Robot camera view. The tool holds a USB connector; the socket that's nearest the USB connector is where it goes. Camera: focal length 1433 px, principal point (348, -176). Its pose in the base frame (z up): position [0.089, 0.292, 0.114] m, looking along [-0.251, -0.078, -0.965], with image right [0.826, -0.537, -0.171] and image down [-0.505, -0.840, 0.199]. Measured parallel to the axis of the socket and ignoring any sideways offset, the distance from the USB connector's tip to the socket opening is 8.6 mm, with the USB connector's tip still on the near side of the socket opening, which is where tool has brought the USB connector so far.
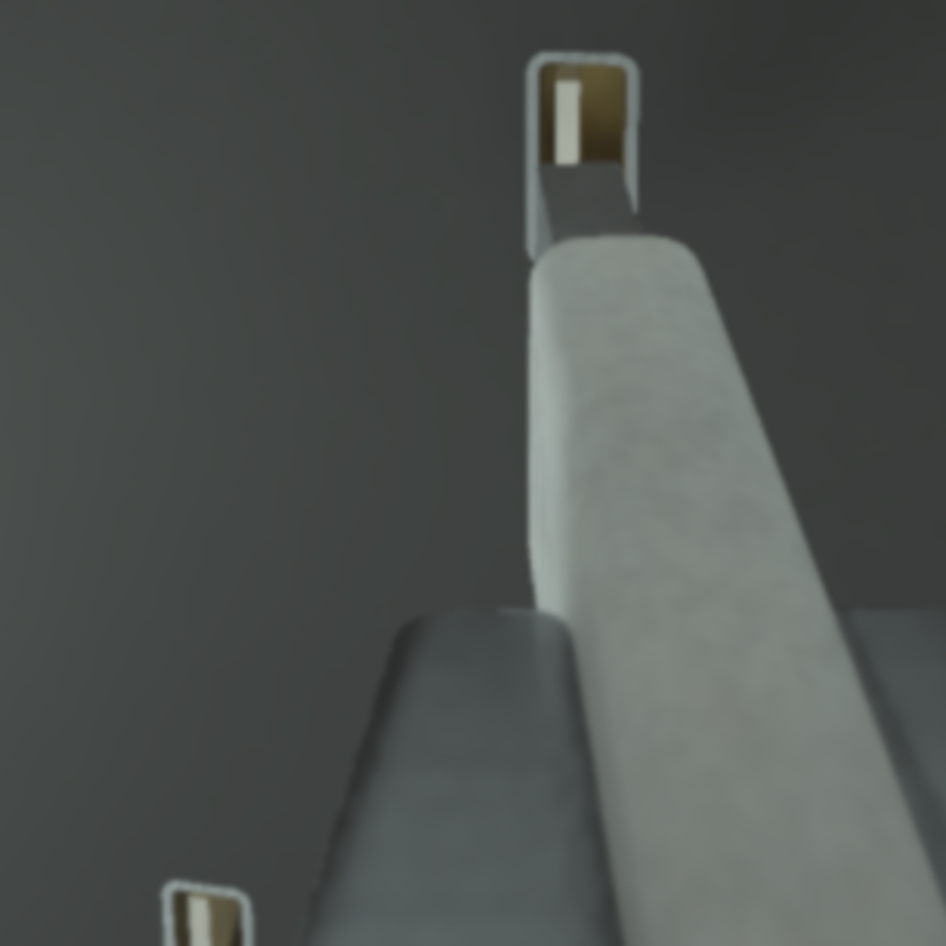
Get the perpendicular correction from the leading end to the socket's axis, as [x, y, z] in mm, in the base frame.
[1.0, 1.4, 0.0]
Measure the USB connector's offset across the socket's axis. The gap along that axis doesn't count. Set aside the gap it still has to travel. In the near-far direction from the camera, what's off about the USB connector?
It's too far from the camera.
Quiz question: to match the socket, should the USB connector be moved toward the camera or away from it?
Toward it
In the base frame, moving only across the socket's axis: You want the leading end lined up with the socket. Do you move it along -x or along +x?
+x
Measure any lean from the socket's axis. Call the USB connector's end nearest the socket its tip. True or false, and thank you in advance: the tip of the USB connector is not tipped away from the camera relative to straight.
True
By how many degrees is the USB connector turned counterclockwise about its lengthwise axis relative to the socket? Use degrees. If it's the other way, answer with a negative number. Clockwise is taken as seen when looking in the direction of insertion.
0
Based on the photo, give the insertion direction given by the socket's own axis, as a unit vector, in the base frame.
[0.00, 0.00, -1.00]
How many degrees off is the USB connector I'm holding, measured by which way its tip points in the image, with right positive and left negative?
-9°
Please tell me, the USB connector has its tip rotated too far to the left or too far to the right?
Too far to the left.
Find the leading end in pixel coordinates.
(576, 259)
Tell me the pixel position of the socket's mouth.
(581, 163)
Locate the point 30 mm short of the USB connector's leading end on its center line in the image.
(693, 754)
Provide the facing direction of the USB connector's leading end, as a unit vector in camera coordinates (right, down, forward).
[0.02, -0.27, 0.96]
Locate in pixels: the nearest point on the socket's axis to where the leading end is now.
(579, 230)
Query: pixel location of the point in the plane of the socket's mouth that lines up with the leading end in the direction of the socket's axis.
(578, 189)
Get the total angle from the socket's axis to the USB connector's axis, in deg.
10°
